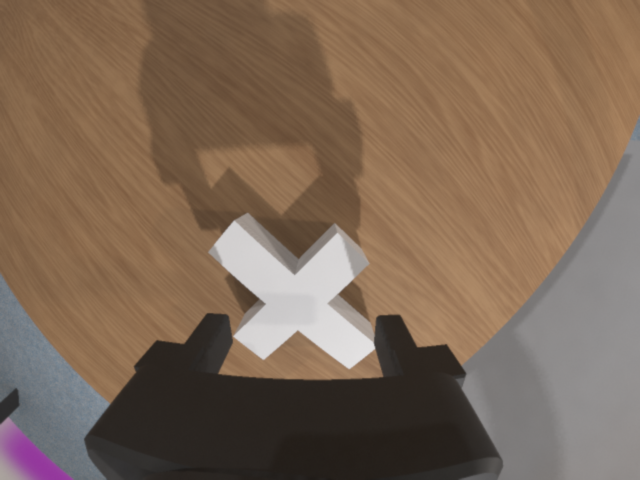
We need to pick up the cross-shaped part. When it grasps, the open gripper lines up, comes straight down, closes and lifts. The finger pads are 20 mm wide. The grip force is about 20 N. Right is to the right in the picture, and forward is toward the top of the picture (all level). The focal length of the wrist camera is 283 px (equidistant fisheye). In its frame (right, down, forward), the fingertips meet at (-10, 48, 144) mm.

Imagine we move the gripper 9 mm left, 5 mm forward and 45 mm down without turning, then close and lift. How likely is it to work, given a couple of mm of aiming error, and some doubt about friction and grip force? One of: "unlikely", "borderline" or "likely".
borderline

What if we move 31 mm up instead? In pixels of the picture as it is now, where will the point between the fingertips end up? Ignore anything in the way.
(298, 366)

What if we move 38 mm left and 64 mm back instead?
(247, 407)

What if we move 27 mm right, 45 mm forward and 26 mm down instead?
(350, 236)

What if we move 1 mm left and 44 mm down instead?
(303, 296)

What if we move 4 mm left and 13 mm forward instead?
(292, 309)

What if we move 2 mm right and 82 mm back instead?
(308, 427)

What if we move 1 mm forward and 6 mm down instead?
(302, 323)
